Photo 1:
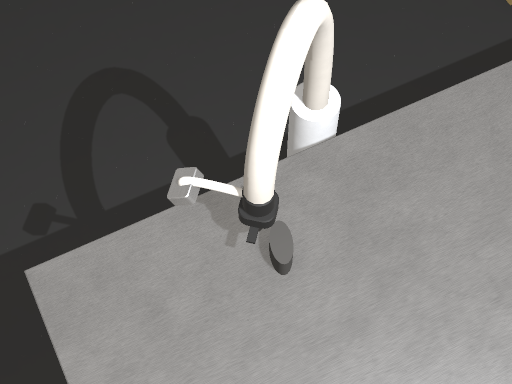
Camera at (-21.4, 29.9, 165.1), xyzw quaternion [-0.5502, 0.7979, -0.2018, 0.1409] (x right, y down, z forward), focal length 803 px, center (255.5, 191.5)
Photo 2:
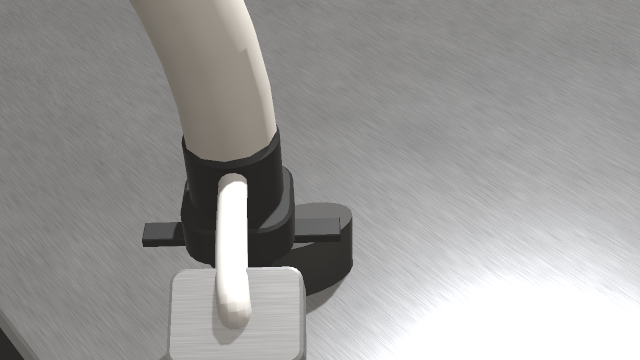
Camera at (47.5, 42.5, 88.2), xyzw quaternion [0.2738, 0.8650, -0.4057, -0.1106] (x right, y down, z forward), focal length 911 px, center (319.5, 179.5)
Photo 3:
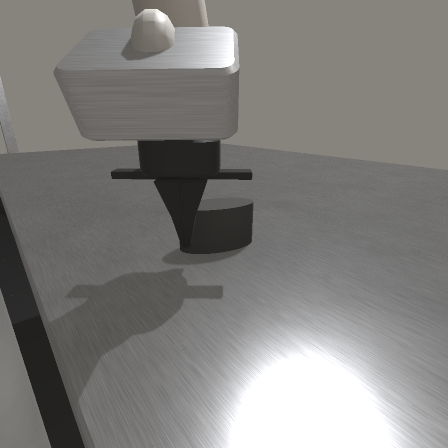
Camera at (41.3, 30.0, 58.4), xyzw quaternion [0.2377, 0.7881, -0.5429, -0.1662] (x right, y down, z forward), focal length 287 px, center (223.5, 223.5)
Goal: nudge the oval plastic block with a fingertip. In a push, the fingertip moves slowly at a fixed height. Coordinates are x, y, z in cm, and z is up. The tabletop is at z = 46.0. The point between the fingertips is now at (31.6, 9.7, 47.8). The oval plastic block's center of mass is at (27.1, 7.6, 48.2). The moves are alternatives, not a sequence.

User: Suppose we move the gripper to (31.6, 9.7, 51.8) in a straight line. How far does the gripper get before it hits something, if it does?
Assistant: All the way

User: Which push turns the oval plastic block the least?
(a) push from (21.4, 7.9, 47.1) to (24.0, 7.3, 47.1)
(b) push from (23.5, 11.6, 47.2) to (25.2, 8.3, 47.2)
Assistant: (a)

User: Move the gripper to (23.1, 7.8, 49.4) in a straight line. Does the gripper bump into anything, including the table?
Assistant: Yes
